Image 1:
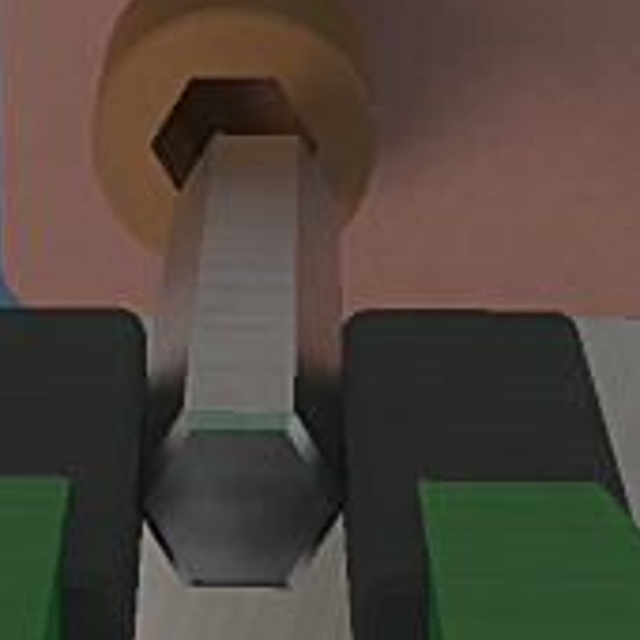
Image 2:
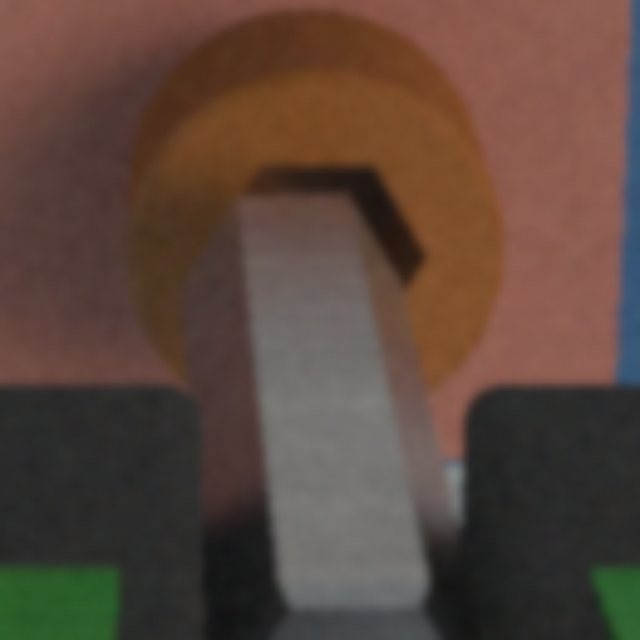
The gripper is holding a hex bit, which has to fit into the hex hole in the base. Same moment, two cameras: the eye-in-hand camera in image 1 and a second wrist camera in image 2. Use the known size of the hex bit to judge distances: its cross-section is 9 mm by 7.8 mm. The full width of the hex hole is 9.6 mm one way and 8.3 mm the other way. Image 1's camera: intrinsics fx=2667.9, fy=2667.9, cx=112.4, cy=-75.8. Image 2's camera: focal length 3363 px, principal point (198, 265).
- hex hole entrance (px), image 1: (233, 146)
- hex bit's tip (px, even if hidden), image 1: (256, 200)
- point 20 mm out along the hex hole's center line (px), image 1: (230, 283)
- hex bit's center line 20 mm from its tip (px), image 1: (248, 338)
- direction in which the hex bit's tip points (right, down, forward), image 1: [0.07, -0.23, 0.97]
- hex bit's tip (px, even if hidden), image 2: (291, 281)
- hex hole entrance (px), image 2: (316, 257)
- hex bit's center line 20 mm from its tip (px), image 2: (319, 473)
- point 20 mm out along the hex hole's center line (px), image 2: (336, 418)
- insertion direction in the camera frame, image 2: [-0.01, -0.30, 0.95]
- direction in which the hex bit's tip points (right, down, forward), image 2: [-0.02, -0.34, 0.94]
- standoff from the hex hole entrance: 6.2 mm
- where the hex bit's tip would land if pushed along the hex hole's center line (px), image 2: (286, 237)
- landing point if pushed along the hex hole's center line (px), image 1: (256, 161)

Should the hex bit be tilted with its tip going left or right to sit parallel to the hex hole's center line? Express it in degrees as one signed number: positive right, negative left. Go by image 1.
-1

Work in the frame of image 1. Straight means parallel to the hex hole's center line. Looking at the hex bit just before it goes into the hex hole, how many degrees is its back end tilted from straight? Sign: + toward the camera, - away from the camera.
+2°

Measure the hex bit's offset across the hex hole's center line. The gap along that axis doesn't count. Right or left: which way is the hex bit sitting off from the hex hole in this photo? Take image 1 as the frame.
right

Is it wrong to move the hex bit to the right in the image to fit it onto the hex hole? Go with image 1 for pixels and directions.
Yes

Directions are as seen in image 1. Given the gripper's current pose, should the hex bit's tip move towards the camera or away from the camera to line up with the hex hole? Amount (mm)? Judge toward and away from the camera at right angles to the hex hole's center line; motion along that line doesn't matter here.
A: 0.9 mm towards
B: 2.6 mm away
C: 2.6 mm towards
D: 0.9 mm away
A

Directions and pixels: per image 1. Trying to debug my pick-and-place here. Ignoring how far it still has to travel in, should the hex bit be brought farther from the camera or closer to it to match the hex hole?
Closer
